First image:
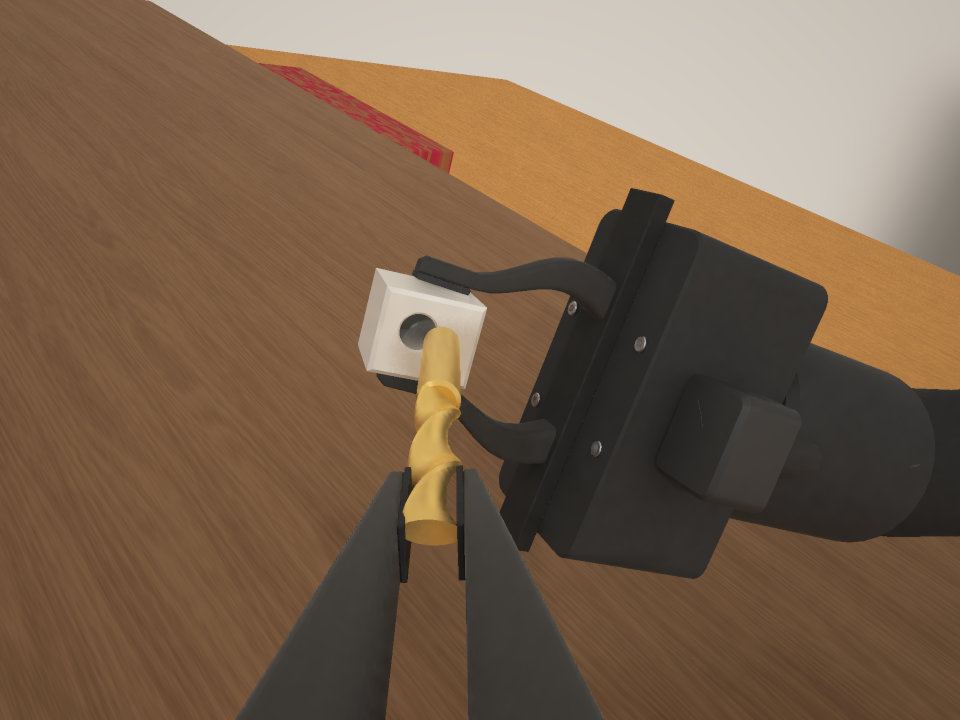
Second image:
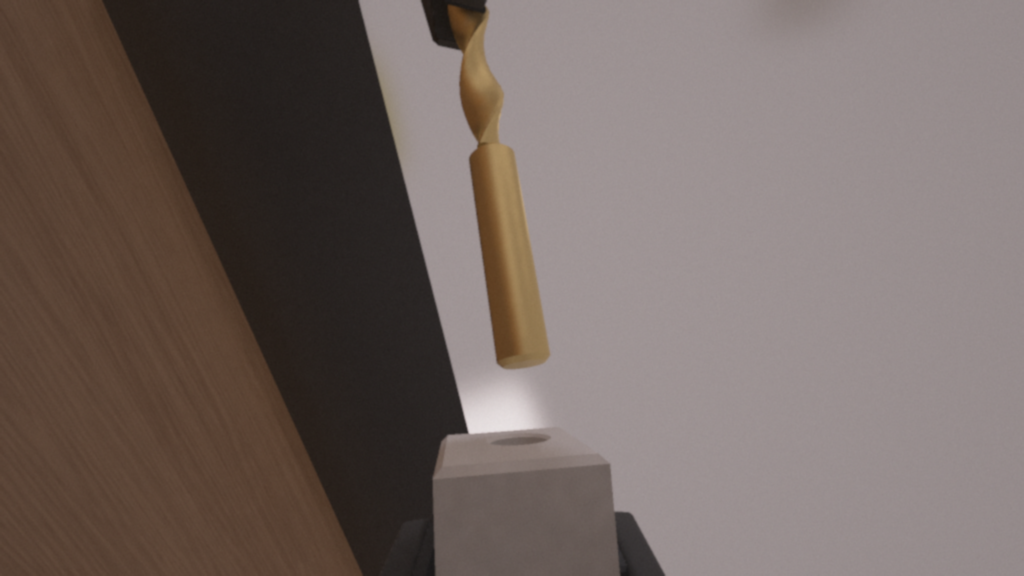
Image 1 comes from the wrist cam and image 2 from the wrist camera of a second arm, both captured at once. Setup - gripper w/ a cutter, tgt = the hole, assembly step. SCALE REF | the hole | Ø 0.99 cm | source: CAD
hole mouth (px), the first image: [418, 332]
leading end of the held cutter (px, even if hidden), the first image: [441, 343]
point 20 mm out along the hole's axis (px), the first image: [431, 353]
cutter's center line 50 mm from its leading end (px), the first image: [437, 418]
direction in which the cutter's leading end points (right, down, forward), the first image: [-0.03, -0.31, 0.95]
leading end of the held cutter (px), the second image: [524, 364]
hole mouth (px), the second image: [518, 438]
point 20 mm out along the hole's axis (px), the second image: [511, 321]
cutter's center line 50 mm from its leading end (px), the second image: [485, 119]
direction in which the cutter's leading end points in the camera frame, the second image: [0.15, 0.93, -0.33]
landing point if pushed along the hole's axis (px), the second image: [529, 442]
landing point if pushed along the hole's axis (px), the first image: [432, 330]
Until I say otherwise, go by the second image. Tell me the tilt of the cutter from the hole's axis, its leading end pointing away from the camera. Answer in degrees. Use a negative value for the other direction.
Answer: -10
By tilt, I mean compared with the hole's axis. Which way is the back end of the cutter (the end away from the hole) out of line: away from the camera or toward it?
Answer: Away from the camera
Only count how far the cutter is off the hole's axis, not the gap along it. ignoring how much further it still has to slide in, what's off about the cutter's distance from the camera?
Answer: it's too close
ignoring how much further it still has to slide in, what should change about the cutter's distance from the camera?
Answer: make it farther
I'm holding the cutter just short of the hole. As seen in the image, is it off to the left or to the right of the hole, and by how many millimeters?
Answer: To the right, 2 mm
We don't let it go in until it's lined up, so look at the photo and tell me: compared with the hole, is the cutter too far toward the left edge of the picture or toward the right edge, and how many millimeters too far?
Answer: Toward the right edge, 2 mm
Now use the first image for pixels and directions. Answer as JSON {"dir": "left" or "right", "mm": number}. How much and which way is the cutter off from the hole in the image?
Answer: {"dir": "right", "mm": 4}
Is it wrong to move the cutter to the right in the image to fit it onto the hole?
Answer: Yes
